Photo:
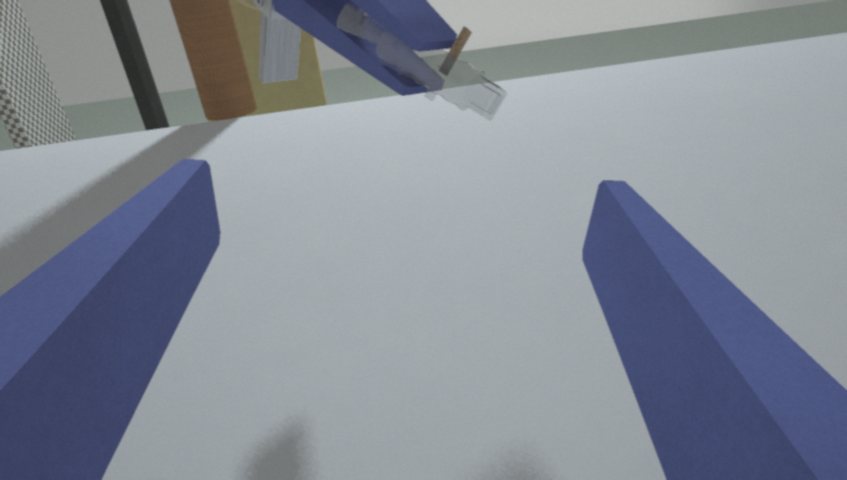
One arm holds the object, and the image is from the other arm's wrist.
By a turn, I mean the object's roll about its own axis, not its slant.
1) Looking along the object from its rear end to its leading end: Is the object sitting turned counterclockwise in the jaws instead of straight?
yes
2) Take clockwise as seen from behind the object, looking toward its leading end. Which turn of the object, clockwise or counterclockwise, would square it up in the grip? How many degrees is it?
clockwise, 31°
